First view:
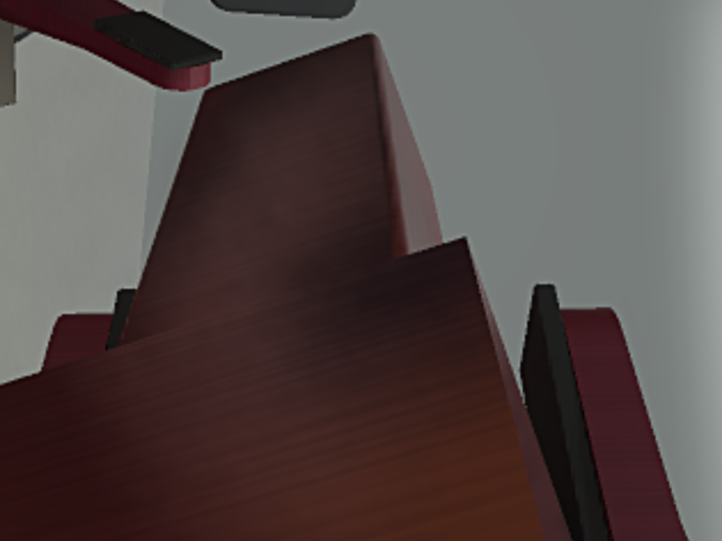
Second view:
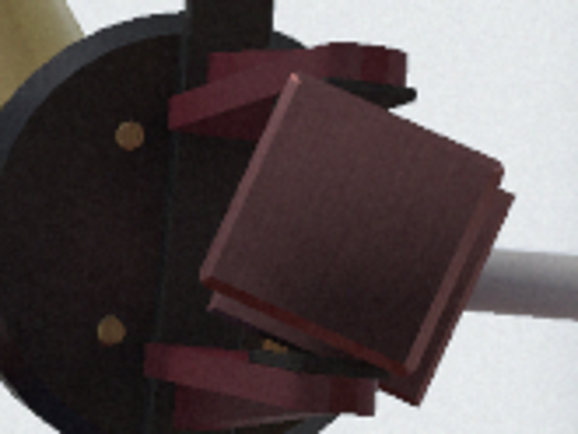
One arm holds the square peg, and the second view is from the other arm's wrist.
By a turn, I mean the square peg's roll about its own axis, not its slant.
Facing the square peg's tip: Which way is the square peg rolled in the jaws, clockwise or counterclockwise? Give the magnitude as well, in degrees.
Clockwise, 19°
